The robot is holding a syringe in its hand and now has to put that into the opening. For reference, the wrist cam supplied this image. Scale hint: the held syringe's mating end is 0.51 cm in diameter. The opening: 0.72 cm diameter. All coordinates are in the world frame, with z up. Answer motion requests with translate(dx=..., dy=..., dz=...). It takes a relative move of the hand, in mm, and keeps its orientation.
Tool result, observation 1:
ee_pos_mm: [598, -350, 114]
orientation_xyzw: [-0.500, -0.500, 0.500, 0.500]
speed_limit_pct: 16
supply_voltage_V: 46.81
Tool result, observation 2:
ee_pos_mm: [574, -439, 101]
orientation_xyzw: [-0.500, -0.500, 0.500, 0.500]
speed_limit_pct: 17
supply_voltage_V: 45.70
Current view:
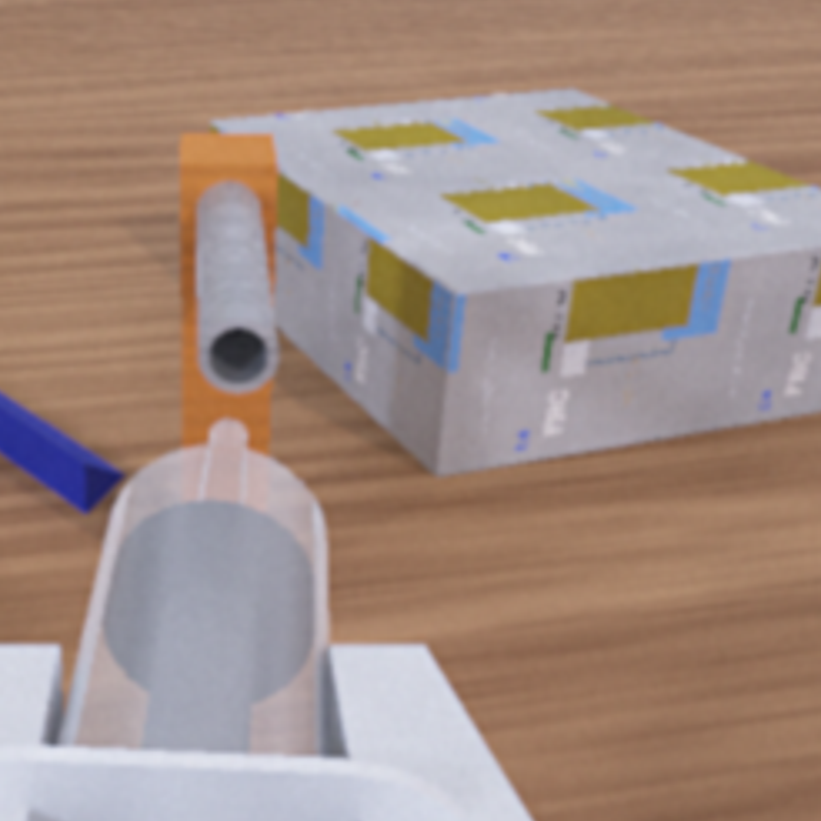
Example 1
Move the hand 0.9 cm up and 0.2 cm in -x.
translate(dx=-2, dy=0, dz=9)

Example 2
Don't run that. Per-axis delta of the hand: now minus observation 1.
[-24, -89, -13]
